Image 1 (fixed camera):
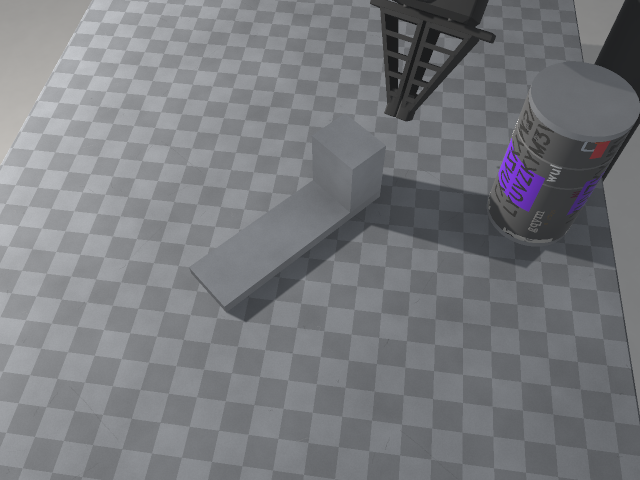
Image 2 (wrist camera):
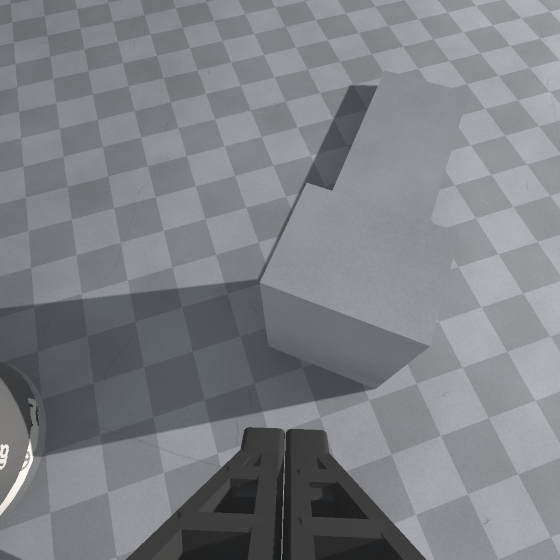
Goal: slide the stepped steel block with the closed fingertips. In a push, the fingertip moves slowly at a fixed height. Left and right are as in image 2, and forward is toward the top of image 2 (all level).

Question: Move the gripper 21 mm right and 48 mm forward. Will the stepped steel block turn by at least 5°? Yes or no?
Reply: No

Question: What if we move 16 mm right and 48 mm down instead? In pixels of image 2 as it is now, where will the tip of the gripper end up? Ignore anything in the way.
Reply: (331, 463)

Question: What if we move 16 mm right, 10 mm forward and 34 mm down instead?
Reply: (333, 431)

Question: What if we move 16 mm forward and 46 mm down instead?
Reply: (284, 415)

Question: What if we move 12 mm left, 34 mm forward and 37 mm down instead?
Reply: (251, 359)

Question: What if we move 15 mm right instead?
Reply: (348, 465)

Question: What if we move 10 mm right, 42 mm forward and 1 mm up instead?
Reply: (319, 299)
